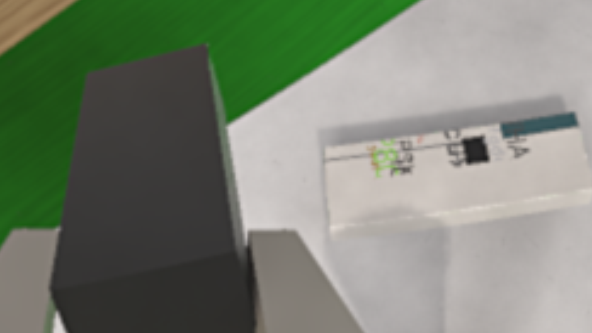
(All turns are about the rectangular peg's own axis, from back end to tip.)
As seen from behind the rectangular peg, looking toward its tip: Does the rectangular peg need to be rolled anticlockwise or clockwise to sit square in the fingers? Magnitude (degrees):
clockwise, 15°

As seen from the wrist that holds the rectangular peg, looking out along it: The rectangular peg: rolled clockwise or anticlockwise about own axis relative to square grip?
anticlockwise

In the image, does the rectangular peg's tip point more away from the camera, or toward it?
away

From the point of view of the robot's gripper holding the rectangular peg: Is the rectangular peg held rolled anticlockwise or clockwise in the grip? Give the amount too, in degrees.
anticlockwise, 15°

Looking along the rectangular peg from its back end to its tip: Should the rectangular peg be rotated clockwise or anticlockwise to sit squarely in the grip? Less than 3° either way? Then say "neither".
clockwise
